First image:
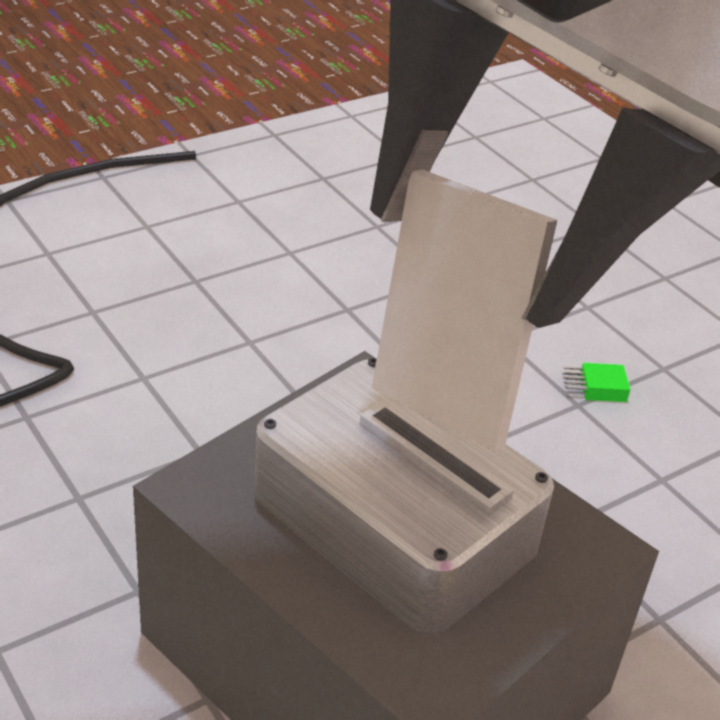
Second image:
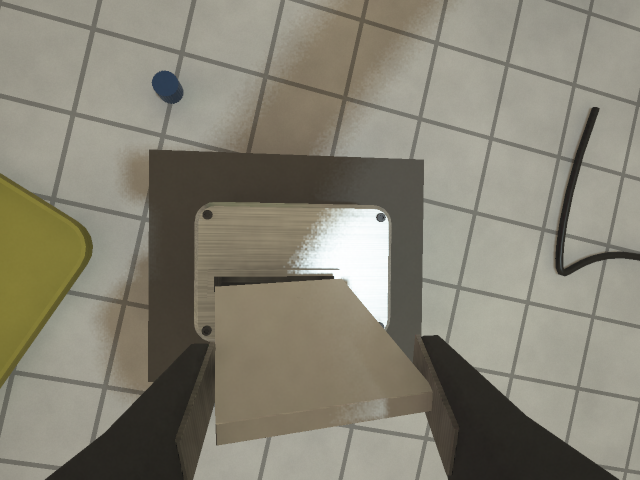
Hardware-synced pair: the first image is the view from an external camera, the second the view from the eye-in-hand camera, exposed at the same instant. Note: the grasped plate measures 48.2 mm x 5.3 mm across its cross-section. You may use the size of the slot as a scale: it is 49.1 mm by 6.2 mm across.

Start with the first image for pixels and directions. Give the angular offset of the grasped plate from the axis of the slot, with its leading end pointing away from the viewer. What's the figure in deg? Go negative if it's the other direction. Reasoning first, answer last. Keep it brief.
If it were straight, the grasped plate would be seen about 48° from end-on
It's seen about 64° from end-on
Its tail end leans 64 - 48 = 16° away from the viewer, so its leading end points toward the viewer
So: -16
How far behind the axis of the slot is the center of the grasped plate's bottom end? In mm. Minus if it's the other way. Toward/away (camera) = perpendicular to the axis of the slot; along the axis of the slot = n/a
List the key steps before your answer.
Leading end at (436, 417), slot at (435, 451)
Gap along the axis ≈ 13.0 mm
Pushed straight in, it lands at (431, 447)
Its miss has a component of 2.7 px away from the viewer
Scale that way ≈ 2.19 px/mm
Offset = 2.7 / 2.19 = 1.2 mm
So: +1.2
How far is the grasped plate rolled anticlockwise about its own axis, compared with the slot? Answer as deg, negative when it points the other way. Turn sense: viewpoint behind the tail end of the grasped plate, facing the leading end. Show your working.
Across its leading end, its midline runs from (376, 386) to (499, 449)
Matched to the slot, that would run from (378, 386) to (498, 450)
So it's rolled about 2° anticlockwise
So: +2
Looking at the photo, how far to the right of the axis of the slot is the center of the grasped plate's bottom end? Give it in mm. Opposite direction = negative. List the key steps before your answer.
Leading end at (436, 417), slot at (435, 451)
Gap along the axis ≈ 13.0 mm
Pushed straight in, it lands at (431, 447)
Its miss has a component of 4.5 px to the left
Scale that way ≈ 3.21 px/mm
Offset = 4.5 / 3.21 = 1.4 mm
So: -1.4
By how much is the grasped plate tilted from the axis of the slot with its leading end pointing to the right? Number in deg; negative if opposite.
-2
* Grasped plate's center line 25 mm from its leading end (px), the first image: (451, 343)
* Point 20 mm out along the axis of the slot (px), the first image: (442, 403)
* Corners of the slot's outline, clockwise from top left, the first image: (372, 415), (385, 406), (501, 489), (488, 498)
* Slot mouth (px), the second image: (275, 283)
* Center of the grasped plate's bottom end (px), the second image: (280, 288)
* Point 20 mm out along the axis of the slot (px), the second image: (276, 291)
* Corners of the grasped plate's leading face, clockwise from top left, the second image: (214, 286), (341, 278), (341, 290), (215, 300)
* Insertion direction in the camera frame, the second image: [-0.13, -0.01, 0.99]
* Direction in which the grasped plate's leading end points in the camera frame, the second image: [-0.25, -0.26, 0.93]
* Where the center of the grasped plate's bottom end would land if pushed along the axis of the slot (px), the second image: (279, 284)
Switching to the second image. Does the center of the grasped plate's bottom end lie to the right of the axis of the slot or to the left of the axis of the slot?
Right
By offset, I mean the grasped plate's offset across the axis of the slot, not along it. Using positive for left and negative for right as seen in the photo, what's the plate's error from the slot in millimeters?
-1.8 mm
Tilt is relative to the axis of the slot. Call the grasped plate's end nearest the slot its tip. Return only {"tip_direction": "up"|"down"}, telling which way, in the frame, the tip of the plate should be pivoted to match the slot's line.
{"tip_direction": "down"}
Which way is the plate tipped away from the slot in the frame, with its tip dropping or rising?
rising
